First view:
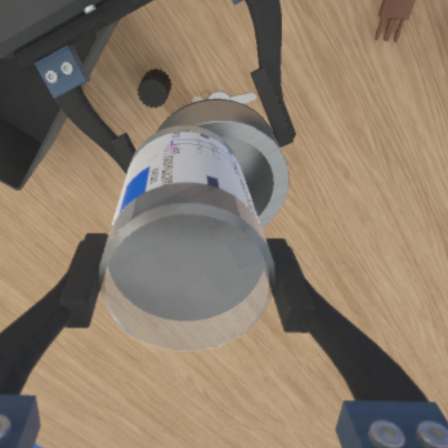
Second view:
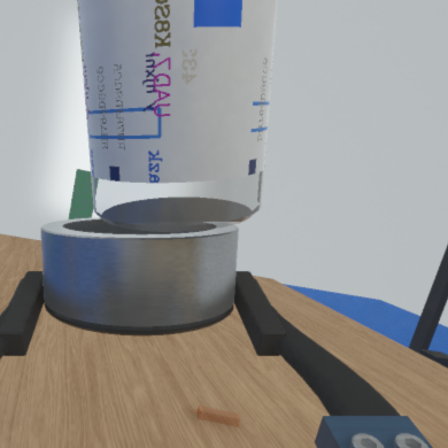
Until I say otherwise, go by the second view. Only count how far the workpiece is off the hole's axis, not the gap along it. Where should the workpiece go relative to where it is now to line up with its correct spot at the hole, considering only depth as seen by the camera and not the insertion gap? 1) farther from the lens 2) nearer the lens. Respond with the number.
1
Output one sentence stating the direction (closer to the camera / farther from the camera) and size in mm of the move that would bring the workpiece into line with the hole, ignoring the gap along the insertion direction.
Move it 13 mm farther from the camera.
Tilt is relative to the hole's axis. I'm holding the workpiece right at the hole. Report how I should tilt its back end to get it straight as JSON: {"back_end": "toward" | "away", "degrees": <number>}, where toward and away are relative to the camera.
{"back_end": "away", "degrees": 9}
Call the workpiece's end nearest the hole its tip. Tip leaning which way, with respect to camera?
Away from the camera.
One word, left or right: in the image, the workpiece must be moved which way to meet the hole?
left
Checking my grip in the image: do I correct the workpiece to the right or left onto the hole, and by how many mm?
Left, 11 mm
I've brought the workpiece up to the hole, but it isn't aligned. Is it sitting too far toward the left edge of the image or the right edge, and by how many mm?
The right edge, 11 mm
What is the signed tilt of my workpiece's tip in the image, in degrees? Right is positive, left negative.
2°
